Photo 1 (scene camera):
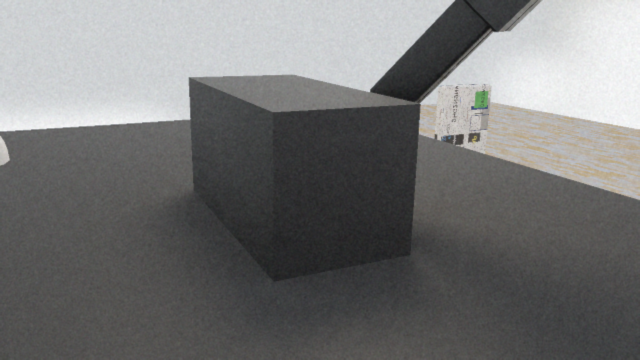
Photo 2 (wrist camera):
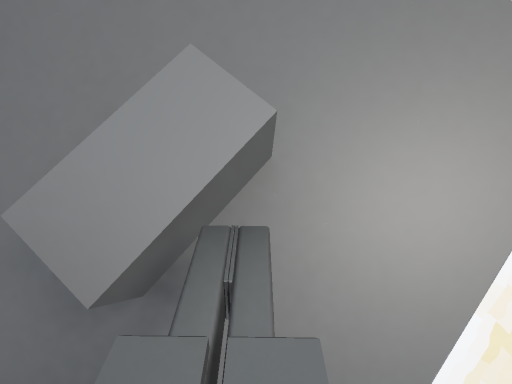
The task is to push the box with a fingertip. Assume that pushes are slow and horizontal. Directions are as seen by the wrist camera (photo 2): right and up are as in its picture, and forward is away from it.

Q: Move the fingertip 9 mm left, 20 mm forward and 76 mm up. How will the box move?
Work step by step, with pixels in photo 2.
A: The push goes from (235, 242) to (220, 87).
In photo 2, it goes mostly up.
The center of mass is at (164, 180). Projected to the push's height, it's at (151, 166).
The push's line passes right of the center of mass.
Pushing up, right of the center of mass, turns it counterclockwise.
Answer: It slides, and turns counterclockwise by about 30° (seen from above).

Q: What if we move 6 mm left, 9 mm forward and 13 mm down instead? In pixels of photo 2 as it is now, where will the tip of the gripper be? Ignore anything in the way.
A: (224, 266)

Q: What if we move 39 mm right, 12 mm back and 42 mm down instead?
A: (329, 350)

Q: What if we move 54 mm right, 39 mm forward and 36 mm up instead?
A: (333, 168)

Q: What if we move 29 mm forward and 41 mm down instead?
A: (239, 309)
